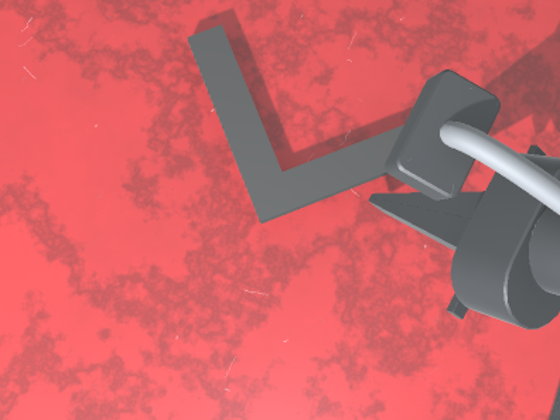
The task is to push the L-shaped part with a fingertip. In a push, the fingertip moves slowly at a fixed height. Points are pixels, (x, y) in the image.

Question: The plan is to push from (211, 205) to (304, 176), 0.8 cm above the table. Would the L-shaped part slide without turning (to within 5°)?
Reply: No.
